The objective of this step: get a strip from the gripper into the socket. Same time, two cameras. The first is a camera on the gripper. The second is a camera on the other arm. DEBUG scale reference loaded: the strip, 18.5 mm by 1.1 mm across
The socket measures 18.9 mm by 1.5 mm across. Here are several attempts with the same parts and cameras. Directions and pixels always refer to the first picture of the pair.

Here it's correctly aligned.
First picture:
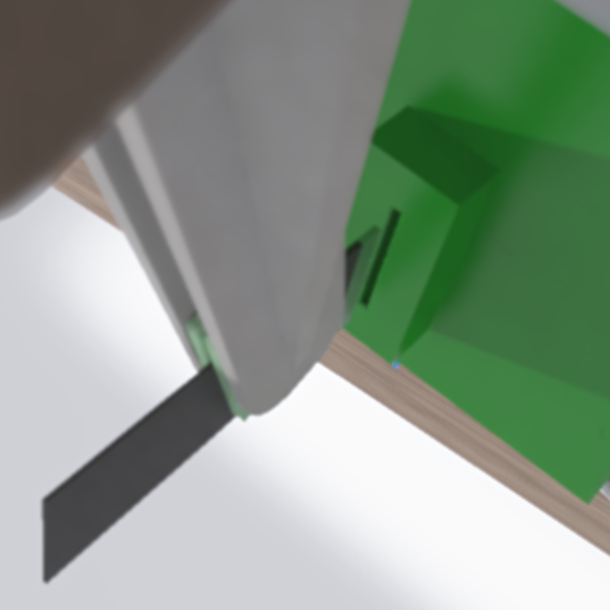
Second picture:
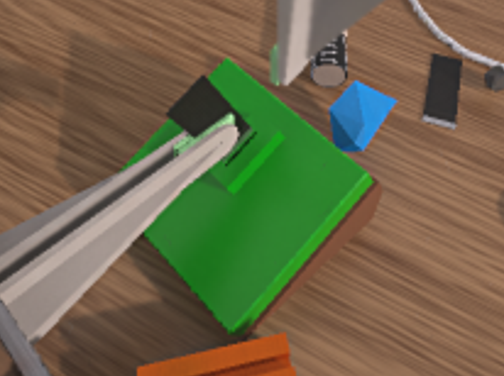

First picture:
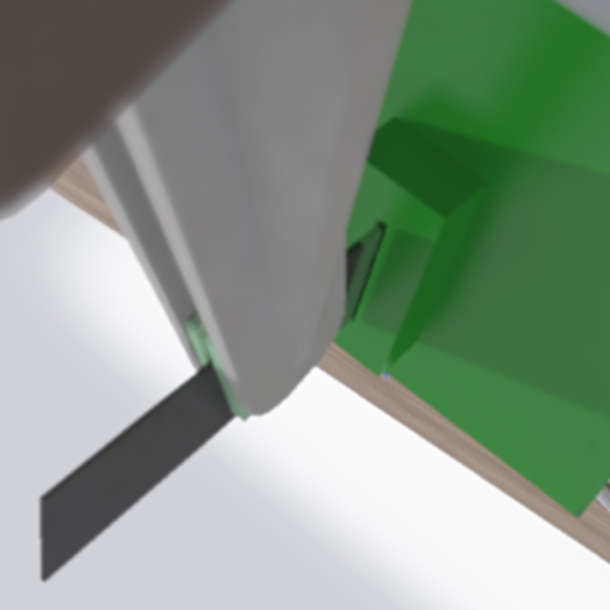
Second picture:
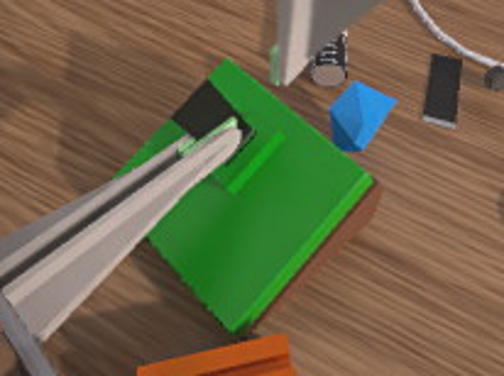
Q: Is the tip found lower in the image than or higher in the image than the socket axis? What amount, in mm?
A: Lower, 0.1 mm

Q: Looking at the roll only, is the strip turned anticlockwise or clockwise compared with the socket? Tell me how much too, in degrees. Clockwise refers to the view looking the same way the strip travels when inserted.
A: 0°

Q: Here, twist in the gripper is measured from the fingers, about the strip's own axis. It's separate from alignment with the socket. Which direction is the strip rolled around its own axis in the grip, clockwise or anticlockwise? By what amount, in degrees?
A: 0°

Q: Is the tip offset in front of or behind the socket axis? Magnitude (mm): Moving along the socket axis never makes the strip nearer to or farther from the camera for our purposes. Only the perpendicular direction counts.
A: 0.0 mm

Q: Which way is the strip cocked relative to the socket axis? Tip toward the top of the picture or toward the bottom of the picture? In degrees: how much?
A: 0°

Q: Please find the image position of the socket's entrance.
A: [365, 272]

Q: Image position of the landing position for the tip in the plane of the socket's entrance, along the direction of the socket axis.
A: [365, 273]

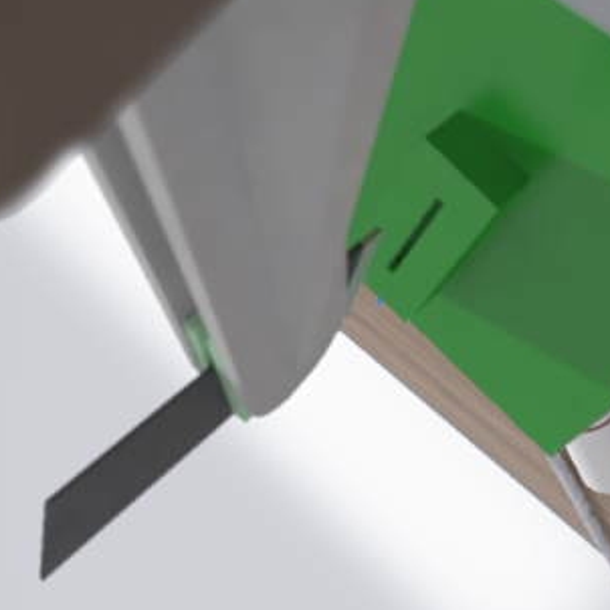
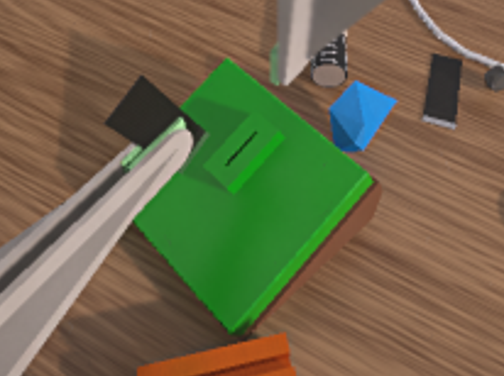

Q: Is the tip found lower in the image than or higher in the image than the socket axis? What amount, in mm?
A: Higher, 0.9 mm

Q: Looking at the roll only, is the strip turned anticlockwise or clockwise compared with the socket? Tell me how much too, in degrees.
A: Anticlockwise, 9°

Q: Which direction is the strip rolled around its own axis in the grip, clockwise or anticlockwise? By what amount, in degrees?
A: Clockwise, 3°

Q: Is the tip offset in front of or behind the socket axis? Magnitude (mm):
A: In front, 13.8 mm

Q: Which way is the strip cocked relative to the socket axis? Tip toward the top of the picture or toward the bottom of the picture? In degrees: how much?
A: 0°

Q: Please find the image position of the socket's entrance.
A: [413, 237]

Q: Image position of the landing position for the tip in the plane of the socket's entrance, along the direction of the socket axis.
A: [459, 191]

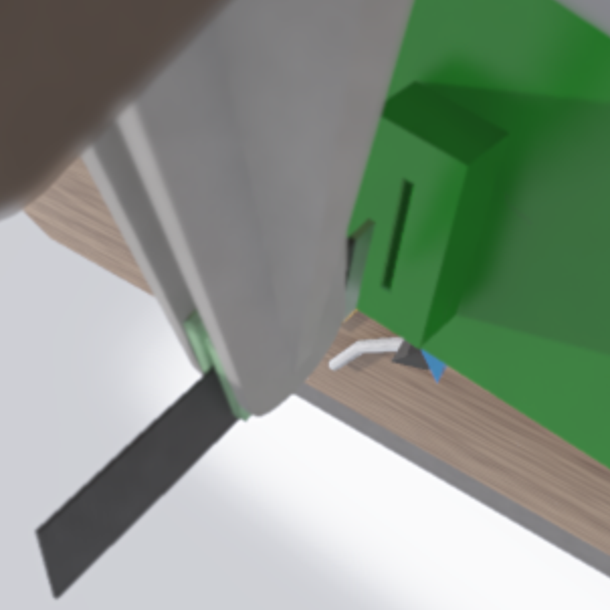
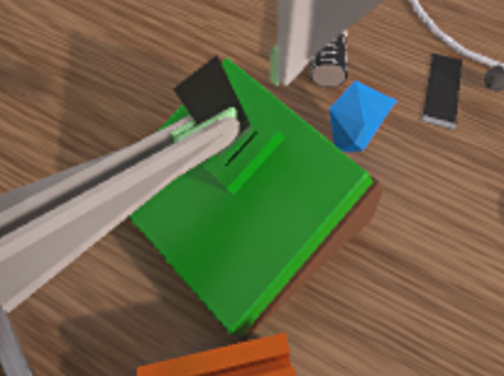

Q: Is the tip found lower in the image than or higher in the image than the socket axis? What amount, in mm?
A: Lower, 0.1 mm

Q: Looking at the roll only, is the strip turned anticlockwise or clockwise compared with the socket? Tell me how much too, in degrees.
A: Clockwise, 6°

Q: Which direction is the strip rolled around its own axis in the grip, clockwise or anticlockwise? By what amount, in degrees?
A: Anticlockwise, 2°

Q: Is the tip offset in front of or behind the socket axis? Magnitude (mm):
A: Behind, 0.1 mm

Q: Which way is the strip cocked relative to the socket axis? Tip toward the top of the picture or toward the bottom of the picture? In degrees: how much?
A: Up, 4°

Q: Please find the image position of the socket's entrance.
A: [396, 238]

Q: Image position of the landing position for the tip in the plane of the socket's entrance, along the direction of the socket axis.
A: [396, 239]
